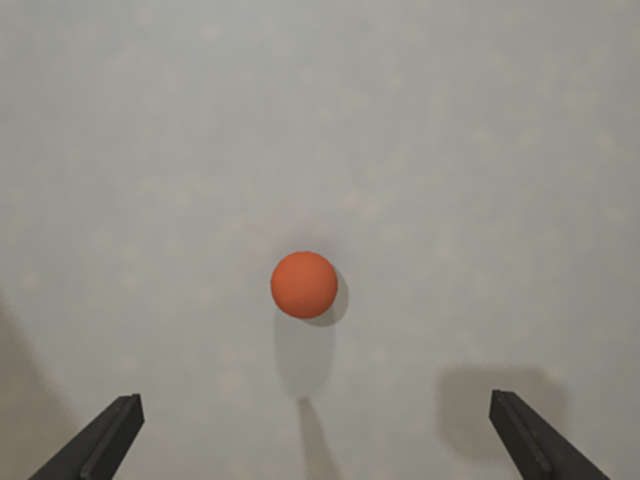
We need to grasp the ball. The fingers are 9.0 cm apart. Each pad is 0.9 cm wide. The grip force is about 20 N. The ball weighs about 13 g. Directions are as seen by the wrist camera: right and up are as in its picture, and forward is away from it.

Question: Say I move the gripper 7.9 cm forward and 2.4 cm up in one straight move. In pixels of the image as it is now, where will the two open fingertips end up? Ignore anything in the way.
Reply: (218, 281) and (415, 279)

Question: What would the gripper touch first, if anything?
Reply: Nothing
